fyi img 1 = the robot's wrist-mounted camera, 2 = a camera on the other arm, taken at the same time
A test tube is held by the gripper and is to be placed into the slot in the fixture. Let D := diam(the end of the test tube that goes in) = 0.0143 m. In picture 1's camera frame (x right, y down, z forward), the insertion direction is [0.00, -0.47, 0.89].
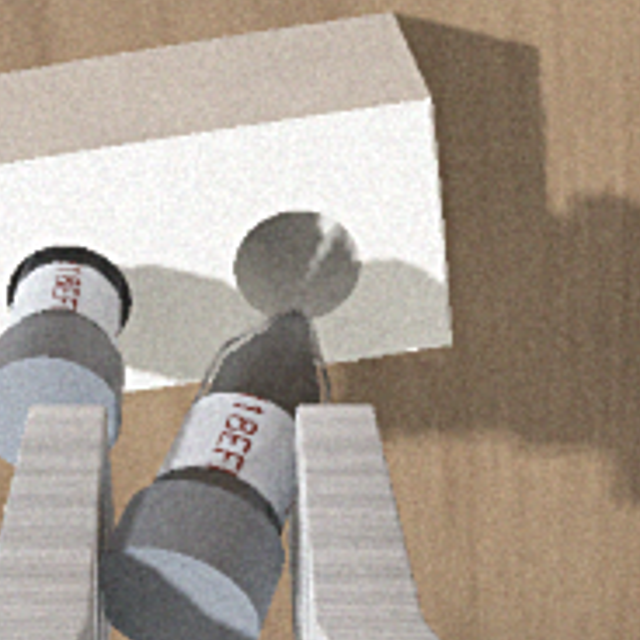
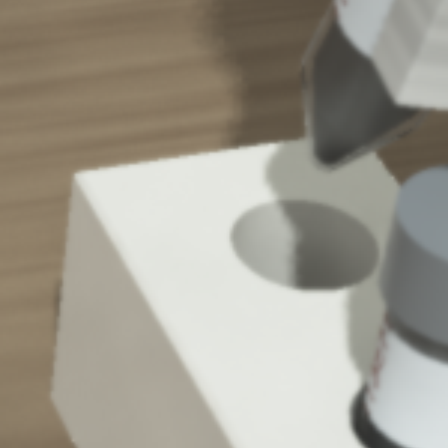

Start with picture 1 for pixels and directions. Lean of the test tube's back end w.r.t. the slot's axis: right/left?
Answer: left
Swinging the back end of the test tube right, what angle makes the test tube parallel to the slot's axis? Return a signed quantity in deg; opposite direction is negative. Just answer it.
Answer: 19
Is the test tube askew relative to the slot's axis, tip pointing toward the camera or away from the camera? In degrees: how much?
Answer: 4° toward
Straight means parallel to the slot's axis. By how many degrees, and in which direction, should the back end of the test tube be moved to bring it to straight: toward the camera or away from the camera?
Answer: 4°, toward the camera
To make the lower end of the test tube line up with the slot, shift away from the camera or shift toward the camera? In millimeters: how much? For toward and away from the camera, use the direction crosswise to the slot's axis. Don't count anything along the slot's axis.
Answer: 0.1 mm away
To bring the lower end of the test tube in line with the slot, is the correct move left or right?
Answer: right
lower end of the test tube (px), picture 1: (298, 316)
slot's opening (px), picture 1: (297, 267)
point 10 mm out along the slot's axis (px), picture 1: (302, 306)
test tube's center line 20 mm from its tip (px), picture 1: (253, 422)
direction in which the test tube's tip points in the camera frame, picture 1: [0.30, -0.54, 0.79]
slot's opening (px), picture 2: (304, 244)
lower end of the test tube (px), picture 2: (323, 158)
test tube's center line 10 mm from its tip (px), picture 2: (356, 101)
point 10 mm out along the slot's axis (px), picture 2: (318, 172)
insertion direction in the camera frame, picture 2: [-0.06, 0.76, 0.65]
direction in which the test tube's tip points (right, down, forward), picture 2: [-0.21, 0.53, 0.82]
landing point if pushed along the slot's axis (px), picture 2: (306, 248)
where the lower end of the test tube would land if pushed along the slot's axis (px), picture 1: (291, 266)
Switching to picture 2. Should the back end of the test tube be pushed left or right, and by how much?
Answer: Left, 12°
